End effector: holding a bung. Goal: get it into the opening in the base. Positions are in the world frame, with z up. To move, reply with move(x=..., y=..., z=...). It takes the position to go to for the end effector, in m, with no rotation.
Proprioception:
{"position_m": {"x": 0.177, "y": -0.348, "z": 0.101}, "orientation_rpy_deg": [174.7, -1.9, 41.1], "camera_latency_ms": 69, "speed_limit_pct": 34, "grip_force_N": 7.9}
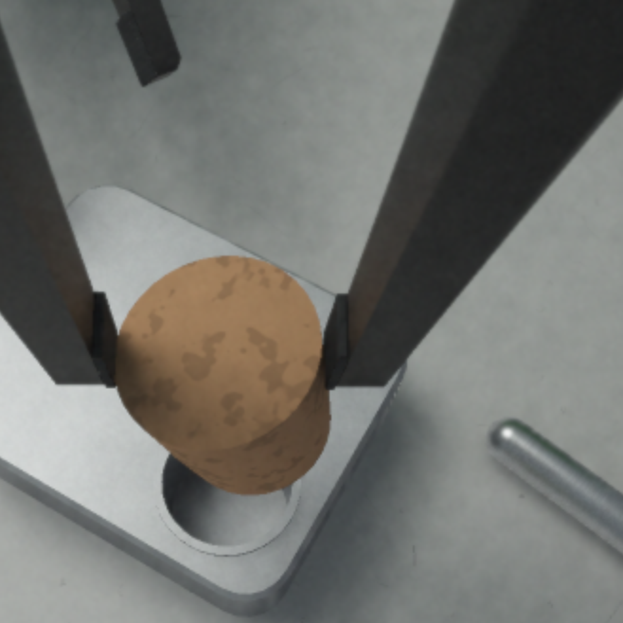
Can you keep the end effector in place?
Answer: move(x=0.177, y=-0.348, z=0.101)
